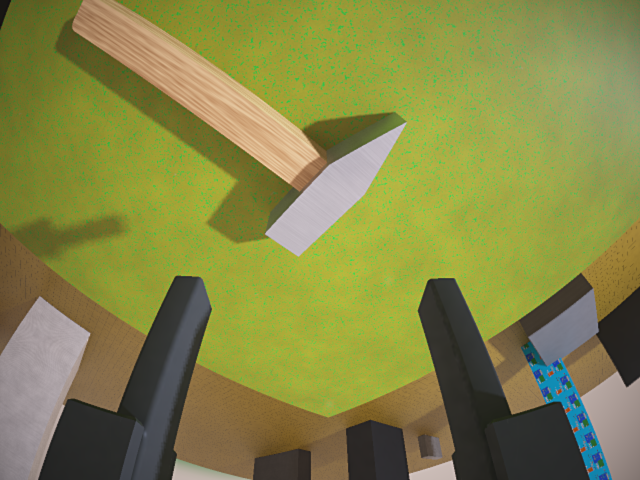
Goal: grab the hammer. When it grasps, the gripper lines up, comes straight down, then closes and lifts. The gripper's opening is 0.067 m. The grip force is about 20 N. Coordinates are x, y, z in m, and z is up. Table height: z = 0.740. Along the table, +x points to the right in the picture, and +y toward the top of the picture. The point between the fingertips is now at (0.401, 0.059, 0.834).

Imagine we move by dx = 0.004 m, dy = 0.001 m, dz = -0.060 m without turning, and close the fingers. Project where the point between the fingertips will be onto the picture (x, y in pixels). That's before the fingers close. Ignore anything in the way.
(324, 199)

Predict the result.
The fingers miss it, and close on air.

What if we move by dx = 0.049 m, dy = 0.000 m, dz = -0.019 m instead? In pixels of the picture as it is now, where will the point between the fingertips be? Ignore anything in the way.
(448, 255)

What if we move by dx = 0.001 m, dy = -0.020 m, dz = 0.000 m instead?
(319, 334)

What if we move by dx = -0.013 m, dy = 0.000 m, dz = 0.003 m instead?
(270, 301)

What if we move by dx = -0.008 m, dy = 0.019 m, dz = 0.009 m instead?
(282, 265)
